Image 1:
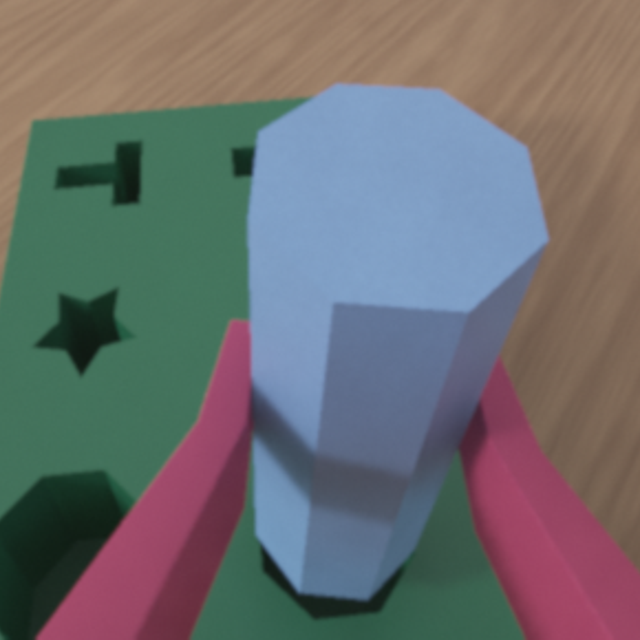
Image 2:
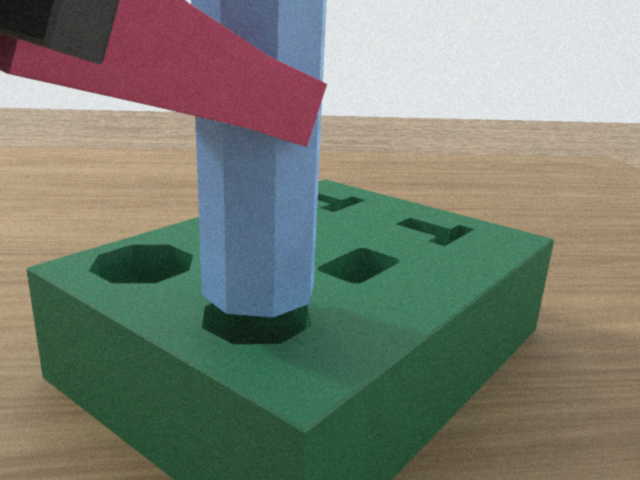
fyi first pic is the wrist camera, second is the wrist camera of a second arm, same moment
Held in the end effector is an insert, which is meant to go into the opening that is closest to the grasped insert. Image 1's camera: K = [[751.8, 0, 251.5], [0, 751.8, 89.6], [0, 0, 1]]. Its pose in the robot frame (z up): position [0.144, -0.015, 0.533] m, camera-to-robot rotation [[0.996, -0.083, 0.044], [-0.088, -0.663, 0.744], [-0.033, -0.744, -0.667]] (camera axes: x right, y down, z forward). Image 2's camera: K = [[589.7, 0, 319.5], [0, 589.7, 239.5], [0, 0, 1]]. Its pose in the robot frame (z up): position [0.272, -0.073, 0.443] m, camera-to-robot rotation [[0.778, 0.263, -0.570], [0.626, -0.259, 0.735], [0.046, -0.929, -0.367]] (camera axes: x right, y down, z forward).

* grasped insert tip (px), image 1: [334, 507]
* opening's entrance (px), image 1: [333, 527]
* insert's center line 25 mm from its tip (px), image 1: [343, 459]
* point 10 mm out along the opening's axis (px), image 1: [335, 510]
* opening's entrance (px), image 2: [256, 316]
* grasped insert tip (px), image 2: [259, 288]
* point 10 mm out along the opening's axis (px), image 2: [257, 286]
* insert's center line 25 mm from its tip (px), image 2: [259, 210]
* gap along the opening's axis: 8.9 mm
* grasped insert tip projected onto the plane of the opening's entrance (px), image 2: [259, 314]
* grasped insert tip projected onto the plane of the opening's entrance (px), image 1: [333, 522]

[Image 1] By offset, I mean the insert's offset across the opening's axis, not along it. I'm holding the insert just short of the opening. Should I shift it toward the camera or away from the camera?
I should shift it toward the camera.

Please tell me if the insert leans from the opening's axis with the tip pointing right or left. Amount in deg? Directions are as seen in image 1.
1° left

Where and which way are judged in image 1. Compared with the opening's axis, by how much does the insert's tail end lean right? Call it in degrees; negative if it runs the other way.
+1

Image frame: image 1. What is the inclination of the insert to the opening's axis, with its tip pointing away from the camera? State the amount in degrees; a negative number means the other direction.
+1

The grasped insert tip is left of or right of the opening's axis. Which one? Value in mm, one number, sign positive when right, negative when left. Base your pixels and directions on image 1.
-0.3
